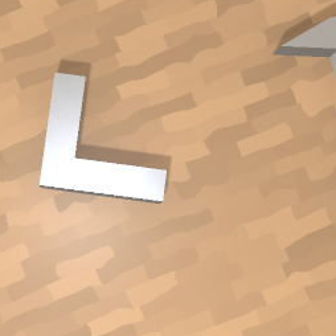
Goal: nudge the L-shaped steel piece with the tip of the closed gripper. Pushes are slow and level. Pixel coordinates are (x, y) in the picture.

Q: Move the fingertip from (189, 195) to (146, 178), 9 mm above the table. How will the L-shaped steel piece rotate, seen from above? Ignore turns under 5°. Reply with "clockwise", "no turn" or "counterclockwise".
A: no turn
